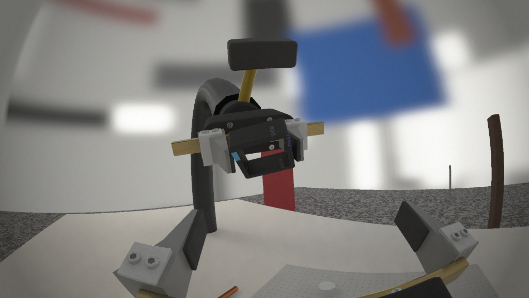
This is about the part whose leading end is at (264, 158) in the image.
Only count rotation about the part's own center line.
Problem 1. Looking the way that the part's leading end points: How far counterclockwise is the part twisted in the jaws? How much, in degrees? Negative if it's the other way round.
-16.5
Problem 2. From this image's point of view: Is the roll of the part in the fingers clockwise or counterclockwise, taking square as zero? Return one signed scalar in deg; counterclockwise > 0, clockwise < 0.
+16.5
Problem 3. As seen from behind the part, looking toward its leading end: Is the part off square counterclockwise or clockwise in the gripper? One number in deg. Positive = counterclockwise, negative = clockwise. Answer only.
-16.5
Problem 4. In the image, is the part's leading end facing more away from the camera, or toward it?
Toward
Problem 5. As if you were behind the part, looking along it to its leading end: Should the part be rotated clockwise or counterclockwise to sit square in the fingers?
Counterclockwise
